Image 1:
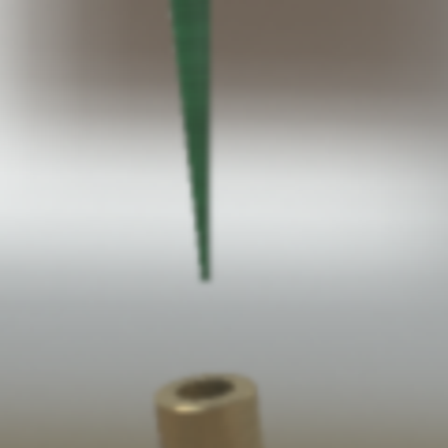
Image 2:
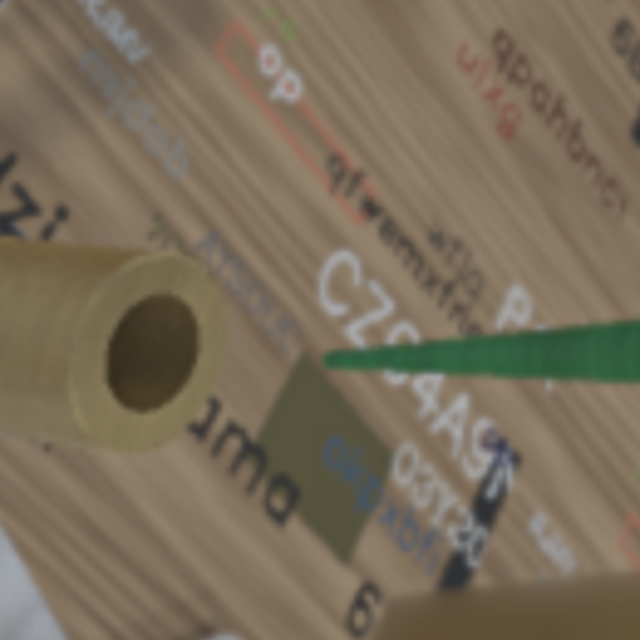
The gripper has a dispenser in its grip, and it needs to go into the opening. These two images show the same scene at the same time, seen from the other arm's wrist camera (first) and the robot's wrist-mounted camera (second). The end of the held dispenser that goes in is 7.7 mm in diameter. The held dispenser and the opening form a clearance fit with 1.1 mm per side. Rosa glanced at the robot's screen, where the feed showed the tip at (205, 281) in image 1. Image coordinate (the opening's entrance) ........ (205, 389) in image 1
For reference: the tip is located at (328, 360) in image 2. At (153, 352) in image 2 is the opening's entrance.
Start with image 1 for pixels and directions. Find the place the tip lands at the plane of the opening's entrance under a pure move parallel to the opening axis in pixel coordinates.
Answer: (218, 388)
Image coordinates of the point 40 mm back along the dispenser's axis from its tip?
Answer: (191, 24)
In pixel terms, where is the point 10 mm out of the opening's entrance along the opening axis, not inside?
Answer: (197, 331)
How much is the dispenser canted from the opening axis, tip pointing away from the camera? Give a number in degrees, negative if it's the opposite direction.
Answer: -5.0
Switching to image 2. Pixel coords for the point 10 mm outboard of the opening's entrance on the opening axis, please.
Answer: (238, 362)
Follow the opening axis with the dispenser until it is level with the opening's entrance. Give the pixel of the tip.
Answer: (172, 341)
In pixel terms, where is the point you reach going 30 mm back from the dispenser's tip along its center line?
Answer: (625, 351)
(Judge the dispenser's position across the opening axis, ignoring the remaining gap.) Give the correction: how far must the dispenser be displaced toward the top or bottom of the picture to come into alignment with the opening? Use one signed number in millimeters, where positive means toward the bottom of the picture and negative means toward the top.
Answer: +1.1 mm
